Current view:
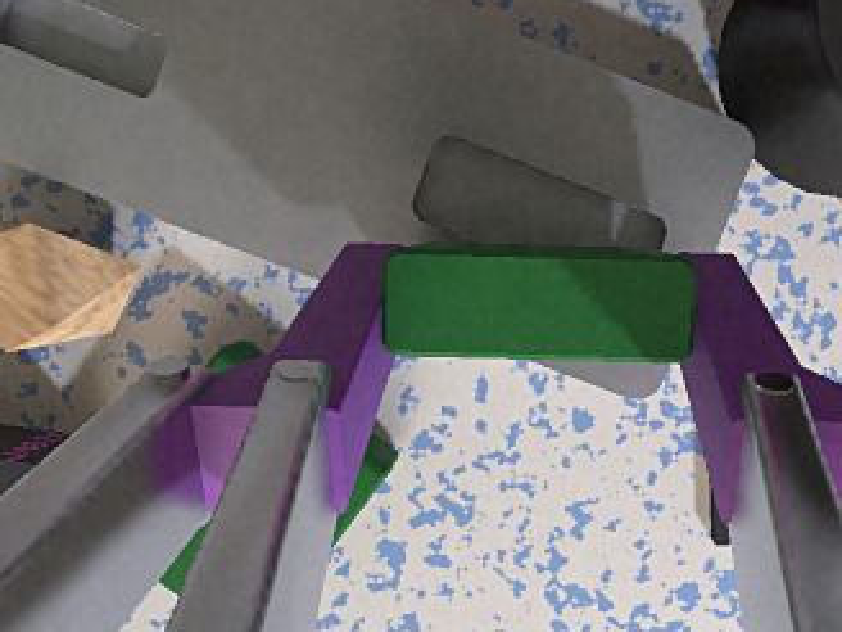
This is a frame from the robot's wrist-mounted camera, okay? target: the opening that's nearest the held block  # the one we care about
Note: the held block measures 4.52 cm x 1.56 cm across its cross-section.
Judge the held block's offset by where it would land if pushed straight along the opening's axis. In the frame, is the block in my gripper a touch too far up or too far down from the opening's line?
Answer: down
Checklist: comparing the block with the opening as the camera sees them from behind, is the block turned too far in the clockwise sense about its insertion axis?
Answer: No
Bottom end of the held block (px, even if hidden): (539, 287)
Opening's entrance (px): (540, 218)
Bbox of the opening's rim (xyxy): [406, 129, 672, 305]
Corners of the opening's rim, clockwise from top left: (438, 129), (672, 221), (639, 305), (406, 215)
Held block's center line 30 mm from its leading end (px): (539, 301)
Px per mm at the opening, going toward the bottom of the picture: 5.4
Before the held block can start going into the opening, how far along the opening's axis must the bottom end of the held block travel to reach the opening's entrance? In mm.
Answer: Can't tell exactly from nearly end-on: roughly 0 to 11 mm. A side view would settle it.
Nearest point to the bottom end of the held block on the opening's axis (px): (539, 218)
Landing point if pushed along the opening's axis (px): (539, 286)
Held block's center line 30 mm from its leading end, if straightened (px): (539, 301)
